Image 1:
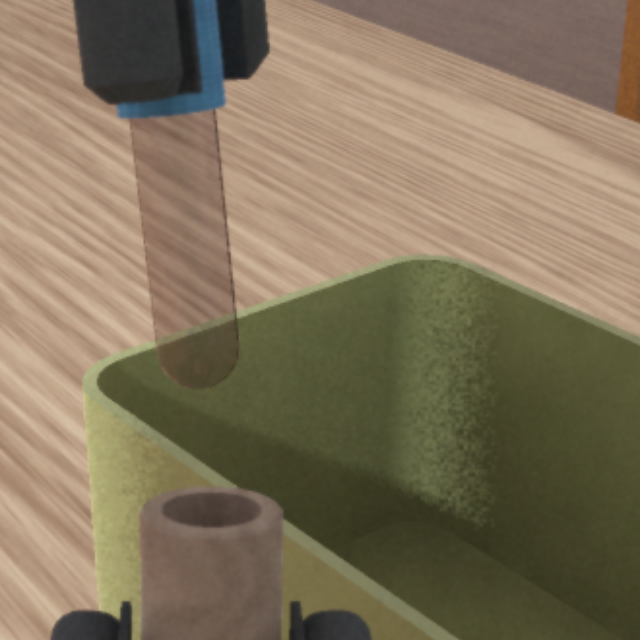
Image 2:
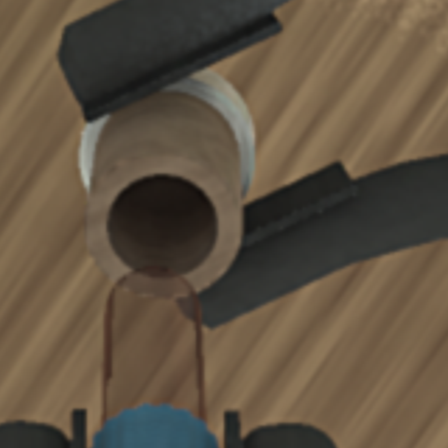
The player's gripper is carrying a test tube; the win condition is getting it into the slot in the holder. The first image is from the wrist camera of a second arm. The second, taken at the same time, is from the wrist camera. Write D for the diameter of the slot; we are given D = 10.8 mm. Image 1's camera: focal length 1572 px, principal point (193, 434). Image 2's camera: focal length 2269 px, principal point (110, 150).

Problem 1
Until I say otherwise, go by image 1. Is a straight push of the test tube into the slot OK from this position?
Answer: No. Swing the test tube's back end 6 deg right, pivoting on its leading end. Shift the test tube 1.0 mm right and 1.1 mm to the near side. Then guide it straight in.
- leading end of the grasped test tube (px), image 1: (202, 386)
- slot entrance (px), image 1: (211, 509)
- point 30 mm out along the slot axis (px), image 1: (212, 228)
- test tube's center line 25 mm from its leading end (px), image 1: (175, 145)
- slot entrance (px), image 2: (162, 226)
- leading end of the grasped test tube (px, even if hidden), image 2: (152, 292)
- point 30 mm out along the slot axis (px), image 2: (153, 353)
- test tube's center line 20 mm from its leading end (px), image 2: (153, 406)
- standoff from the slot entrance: 13.2 mm
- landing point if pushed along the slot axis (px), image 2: (156, 240)
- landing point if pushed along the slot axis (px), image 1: (202, 505)
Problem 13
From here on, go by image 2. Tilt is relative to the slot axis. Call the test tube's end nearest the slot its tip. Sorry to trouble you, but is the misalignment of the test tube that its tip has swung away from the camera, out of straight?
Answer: No
